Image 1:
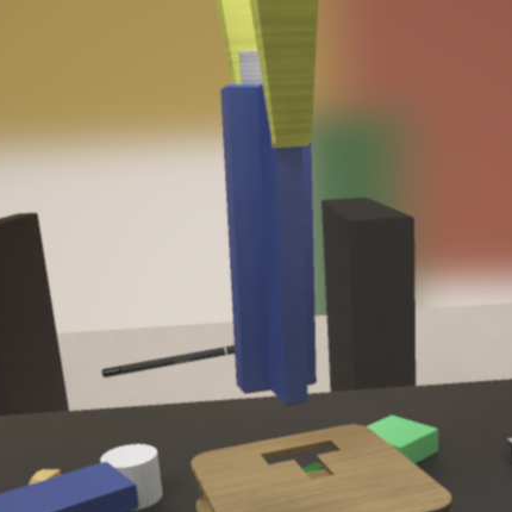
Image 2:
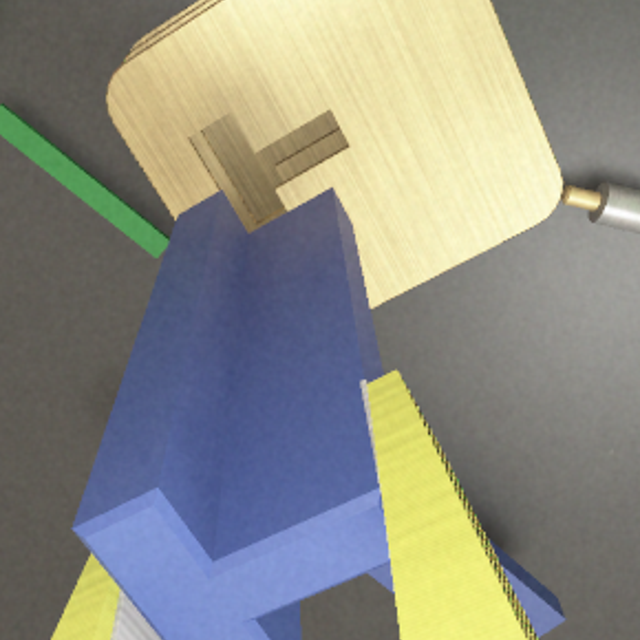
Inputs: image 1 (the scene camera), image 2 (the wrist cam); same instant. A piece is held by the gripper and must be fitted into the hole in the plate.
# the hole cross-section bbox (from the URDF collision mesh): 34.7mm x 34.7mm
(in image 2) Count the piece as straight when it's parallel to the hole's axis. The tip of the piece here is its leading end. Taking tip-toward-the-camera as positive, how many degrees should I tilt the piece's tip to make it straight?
2 degrees

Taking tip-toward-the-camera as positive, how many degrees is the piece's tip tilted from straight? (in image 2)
-2 degrees

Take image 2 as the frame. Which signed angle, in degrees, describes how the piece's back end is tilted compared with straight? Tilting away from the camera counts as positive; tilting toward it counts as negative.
-2°

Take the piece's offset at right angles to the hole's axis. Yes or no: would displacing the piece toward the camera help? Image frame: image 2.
Yes

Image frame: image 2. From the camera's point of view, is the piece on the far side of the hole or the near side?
The far side

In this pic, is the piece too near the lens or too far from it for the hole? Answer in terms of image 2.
Too far

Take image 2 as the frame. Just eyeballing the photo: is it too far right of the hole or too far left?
It's too far left.

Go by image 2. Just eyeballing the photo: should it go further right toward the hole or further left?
It should go further right.
